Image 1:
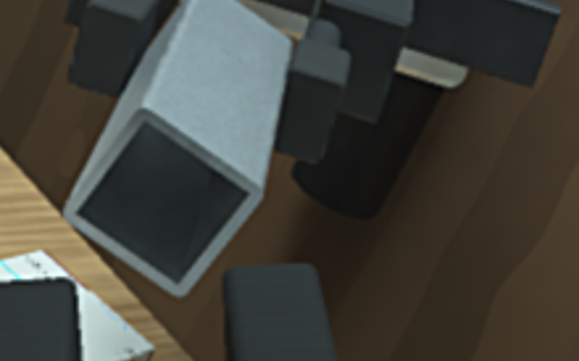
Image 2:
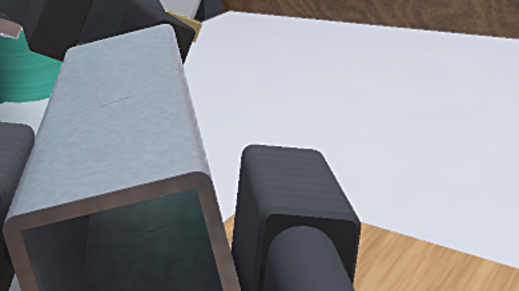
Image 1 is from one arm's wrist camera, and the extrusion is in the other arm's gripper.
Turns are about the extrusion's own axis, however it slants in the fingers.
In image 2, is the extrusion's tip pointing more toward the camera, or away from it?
Away
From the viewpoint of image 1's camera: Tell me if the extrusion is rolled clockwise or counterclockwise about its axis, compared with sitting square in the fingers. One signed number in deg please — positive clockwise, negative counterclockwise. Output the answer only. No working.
19
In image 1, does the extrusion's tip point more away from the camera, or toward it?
Toward
